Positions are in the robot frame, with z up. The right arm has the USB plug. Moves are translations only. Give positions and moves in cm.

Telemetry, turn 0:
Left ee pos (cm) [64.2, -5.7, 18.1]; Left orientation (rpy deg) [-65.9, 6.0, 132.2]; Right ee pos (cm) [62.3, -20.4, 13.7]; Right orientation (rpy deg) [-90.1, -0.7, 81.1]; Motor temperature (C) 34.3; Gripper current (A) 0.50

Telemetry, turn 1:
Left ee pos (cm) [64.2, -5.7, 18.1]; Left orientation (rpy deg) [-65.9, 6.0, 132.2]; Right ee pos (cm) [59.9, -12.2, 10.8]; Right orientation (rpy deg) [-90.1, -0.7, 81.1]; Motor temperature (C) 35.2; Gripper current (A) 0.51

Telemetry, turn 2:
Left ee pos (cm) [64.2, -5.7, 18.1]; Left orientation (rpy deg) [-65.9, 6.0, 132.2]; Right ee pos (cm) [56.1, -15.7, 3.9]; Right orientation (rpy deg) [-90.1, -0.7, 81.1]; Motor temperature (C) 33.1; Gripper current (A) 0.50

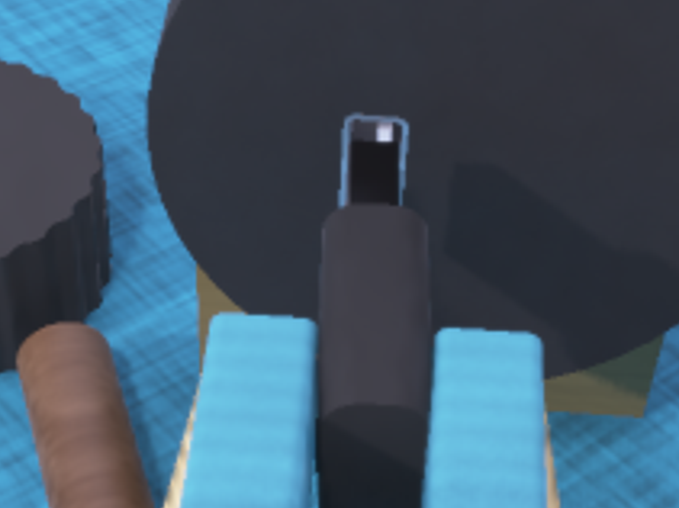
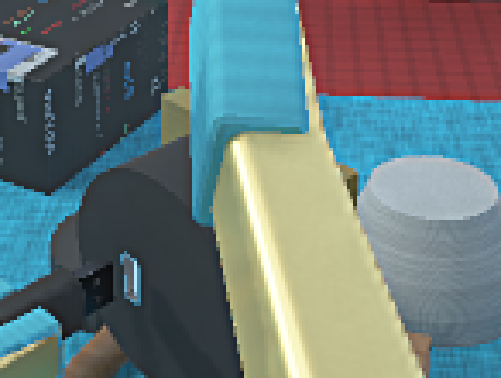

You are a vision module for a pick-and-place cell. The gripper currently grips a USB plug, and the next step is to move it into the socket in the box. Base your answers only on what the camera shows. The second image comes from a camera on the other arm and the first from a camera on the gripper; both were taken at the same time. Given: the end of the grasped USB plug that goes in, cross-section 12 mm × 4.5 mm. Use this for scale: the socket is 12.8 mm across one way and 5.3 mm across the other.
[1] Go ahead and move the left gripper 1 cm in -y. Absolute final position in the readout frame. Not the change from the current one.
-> [64.2, -6.7, 18.1]
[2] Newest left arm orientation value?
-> [-65.9, 6.0, 132.2]
